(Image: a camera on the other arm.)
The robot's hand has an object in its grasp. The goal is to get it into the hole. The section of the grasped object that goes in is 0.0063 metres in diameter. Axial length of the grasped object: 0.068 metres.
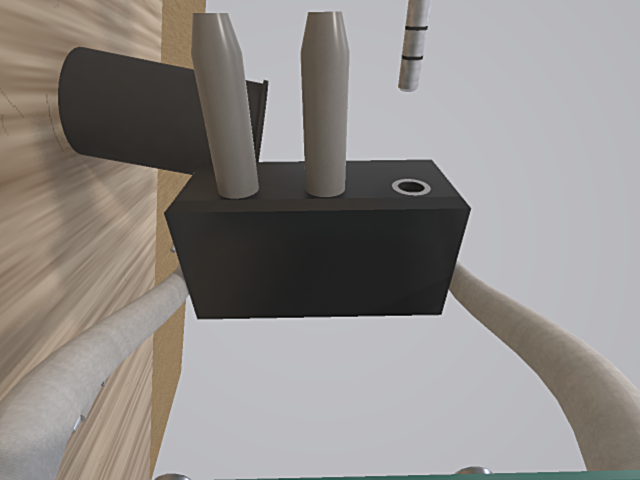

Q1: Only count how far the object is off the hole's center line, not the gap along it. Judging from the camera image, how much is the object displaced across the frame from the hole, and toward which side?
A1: 5 mm toward the left
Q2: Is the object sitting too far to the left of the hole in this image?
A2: Yes
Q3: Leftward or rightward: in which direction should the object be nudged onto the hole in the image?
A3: Rightward
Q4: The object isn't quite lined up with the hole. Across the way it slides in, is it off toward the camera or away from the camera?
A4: away
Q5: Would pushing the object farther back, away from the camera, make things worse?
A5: Yes
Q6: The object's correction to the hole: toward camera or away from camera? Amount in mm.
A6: Toward camera, 35 mm.
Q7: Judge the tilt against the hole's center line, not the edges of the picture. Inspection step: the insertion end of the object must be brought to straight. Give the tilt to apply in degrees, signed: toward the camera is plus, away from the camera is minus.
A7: 3.3°
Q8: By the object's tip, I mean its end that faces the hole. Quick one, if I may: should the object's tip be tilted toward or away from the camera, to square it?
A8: Toward
